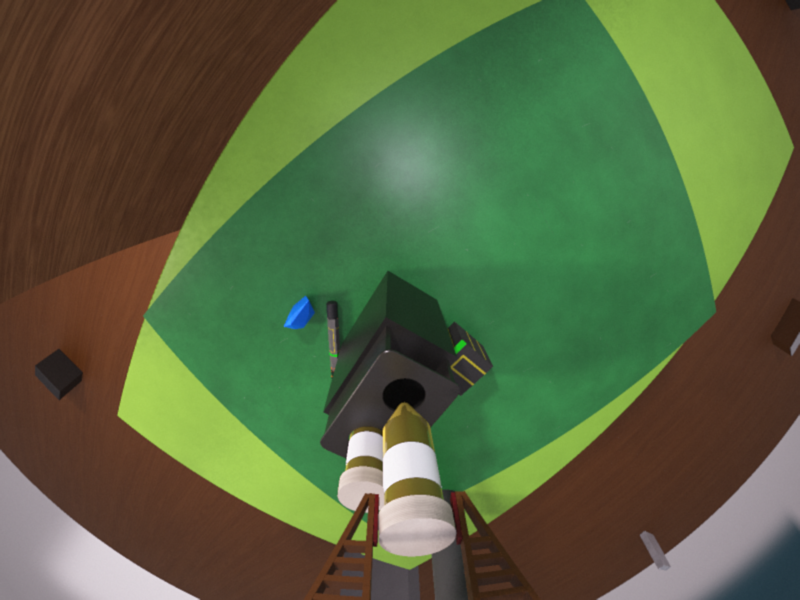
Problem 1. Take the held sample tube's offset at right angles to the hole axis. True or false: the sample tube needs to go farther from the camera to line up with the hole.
True

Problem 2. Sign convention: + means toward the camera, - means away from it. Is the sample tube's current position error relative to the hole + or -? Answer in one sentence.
The error is +.

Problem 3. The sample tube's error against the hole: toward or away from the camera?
Toward

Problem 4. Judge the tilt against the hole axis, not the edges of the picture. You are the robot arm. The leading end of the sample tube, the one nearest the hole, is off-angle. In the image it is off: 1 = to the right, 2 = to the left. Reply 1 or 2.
2
